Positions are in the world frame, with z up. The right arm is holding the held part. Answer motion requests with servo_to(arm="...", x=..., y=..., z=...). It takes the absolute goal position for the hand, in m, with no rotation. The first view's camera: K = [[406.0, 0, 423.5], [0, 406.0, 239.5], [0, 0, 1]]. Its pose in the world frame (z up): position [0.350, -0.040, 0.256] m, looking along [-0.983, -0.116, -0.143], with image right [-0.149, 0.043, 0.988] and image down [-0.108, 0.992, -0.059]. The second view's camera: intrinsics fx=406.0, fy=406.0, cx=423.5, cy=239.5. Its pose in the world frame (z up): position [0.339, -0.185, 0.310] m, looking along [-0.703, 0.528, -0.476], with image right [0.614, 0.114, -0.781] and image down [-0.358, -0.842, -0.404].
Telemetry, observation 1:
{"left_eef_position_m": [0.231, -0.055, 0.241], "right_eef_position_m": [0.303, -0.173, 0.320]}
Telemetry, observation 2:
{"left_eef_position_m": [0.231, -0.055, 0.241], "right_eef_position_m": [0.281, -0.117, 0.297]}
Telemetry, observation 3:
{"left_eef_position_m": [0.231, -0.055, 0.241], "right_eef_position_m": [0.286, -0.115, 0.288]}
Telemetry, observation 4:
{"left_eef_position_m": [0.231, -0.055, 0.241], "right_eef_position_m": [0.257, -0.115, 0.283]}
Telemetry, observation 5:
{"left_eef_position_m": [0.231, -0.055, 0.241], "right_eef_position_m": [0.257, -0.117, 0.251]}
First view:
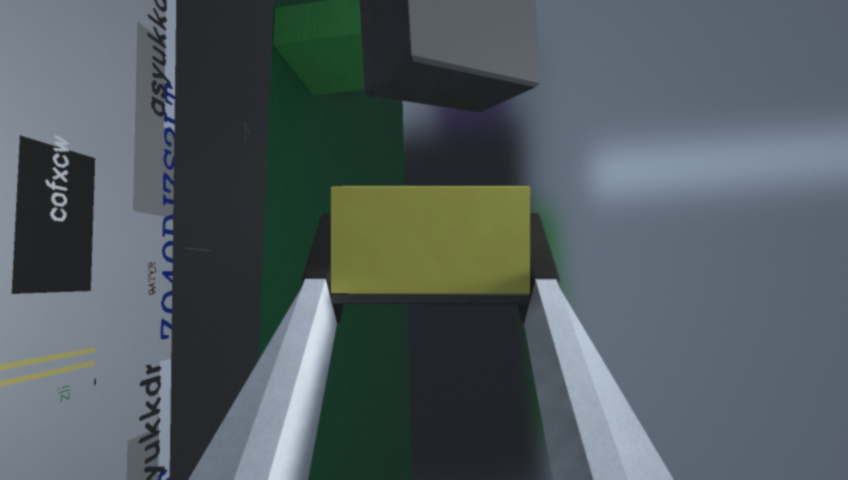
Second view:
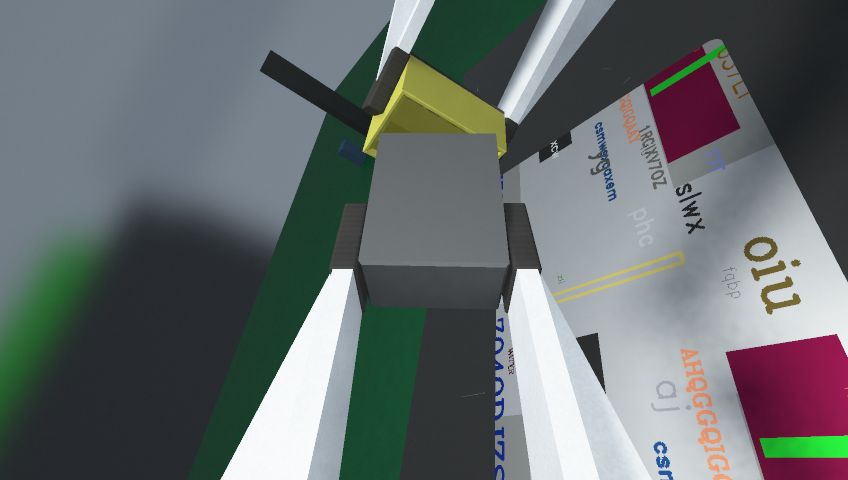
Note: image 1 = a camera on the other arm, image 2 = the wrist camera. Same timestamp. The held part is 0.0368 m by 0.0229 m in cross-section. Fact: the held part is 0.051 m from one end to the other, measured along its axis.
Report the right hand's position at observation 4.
[0.257, -0.115, 0.283]
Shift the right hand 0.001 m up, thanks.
servo_to(arm="right", x=0.257, y=-0.117, z=0.252)
